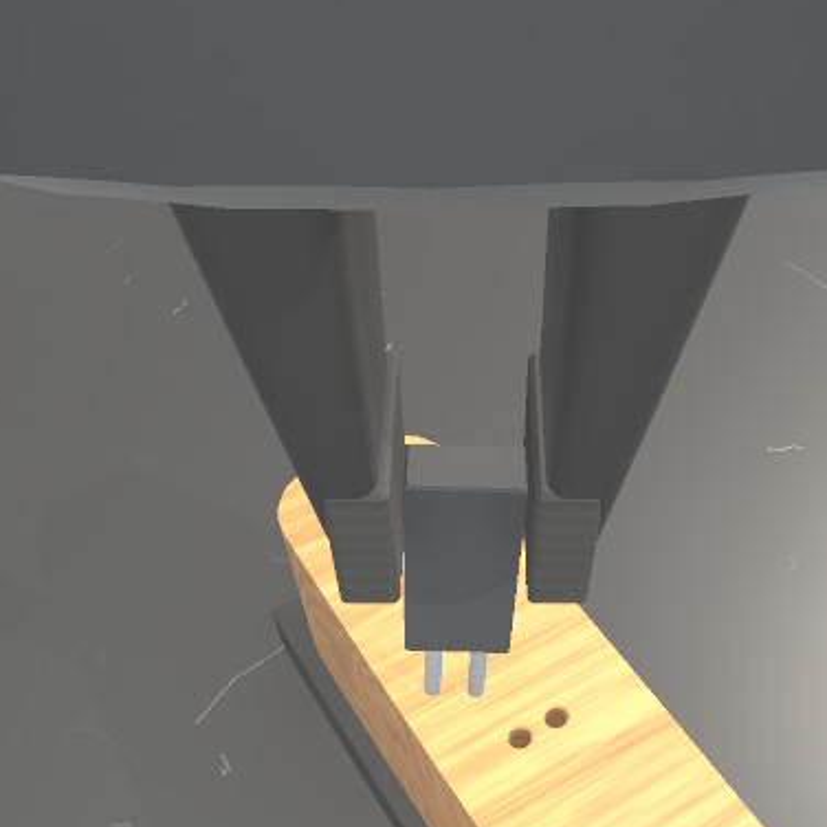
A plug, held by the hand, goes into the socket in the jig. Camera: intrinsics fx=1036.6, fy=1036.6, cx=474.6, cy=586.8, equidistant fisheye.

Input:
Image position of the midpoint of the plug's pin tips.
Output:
(454, 690)
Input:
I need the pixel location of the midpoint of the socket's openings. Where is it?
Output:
(537, 727)
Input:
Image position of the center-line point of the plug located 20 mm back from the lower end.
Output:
(459, 579)
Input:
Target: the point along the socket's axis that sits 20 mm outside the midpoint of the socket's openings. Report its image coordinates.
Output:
(538, 629)
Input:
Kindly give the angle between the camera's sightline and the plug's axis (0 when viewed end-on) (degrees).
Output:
34°
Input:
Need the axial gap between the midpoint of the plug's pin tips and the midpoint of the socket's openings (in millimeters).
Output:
3 mm
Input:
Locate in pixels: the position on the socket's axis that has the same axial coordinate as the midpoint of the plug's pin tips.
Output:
(537, 716)
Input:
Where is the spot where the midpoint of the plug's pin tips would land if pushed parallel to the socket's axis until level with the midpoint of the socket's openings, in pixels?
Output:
(455, 701)
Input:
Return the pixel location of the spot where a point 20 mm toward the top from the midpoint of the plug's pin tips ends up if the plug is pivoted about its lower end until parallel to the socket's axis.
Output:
(442, 586)
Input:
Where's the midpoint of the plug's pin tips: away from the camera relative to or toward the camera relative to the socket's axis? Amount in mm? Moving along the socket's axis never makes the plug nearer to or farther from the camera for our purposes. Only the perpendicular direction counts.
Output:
away, 4 mm
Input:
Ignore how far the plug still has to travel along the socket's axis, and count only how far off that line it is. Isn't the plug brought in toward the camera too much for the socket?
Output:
No
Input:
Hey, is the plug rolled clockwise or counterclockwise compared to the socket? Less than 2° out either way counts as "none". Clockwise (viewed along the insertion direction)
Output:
clockwise
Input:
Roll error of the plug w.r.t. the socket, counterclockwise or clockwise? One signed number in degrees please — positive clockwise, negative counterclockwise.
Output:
31
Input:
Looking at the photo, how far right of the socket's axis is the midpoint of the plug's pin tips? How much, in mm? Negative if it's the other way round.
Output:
-9
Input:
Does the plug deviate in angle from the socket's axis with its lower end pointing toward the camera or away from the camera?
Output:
toward
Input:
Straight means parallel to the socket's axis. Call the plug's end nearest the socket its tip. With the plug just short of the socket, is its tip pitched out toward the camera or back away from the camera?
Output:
Out toward the camera
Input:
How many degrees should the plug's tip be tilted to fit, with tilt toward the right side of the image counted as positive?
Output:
5°
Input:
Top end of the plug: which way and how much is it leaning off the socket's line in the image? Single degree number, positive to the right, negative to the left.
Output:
5°
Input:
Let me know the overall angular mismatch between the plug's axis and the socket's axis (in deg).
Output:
6°
